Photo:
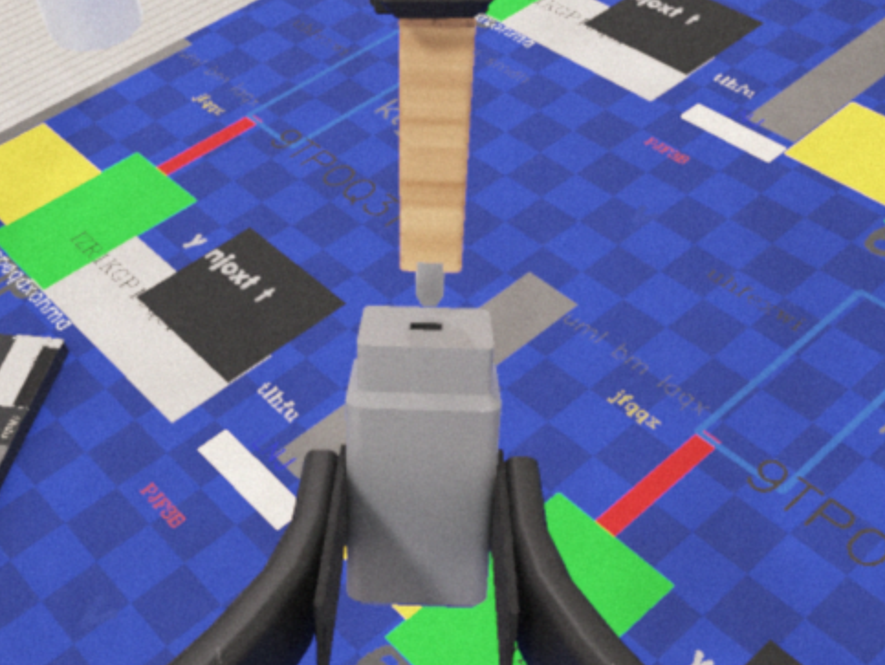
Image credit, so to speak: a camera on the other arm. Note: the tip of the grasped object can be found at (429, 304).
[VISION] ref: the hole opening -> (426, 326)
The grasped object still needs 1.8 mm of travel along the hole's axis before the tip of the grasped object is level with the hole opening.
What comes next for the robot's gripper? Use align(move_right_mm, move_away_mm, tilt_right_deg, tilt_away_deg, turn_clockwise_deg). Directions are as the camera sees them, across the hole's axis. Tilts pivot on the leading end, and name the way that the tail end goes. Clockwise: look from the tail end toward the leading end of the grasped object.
align(-0.4, -4.1, 0, 6, -3)
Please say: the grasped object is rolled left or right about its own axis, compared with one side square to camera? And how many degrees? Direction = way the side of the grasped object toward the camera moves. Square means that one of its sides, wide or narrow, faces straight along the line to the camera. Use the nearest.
Can't tell exactly from this view: probably between 17° left and 15° right. I'd look again from closer, or from another side.
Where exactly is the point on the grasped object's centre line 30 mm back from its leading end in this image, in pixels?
(435, 79)
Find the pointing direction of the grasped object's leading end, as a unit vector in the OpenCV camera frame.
[-0.01, 0.84, 0.55]
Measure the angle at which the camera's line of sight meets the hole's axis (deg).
71°
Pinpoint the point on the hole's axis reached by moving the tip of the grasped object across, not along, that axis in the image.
(426, 313)
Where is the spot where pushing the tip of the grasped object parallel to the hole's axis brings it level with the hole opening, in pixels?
(429, 316)
